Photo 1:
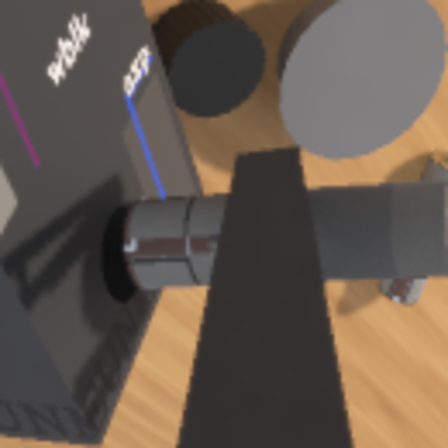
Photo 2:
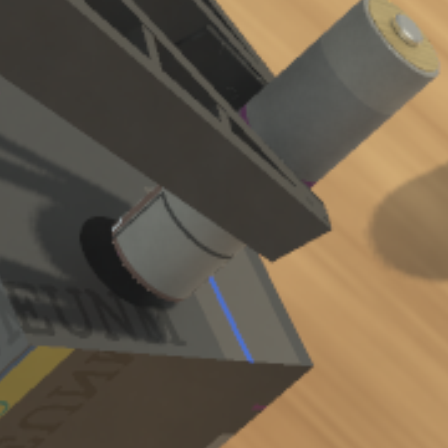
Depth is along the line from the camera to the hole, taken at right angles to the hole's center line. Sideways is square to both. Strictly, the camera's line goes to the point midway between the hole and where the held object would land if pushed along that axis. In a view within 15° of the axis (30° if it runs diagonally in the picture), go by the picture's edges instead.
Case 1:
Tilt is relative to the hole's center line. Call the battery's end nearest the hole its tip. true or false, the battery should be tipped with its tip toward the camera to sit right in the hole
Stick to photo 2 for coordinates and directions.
false

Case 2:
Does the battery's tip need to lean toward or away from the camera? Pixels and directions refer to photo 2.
It needs to lean away from the camera.

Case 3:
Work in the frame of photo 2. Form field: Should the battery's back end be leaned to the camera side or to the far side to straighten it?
The back end should be leaned 4.9° to the camera side.

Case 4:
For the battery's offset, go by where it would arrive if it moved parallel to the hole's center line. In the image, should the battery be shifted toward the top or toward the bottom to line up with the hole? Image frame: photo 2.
Toward the top

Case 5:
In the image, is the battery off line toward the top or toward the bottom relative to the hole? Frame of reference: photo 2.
Toward the bottom

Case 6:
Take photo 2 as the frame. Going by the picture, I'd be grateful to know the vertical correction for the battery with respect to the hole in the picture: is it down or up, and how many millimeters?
Up, 2.3 mm

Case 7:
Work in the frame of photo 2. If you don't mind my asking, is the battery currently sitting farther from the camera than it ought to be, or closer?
farther

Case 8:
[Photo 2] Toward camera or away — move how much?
2.1 mm toward the camera.

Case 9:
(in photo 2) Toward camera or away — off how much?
2.1 mm away from the camera.
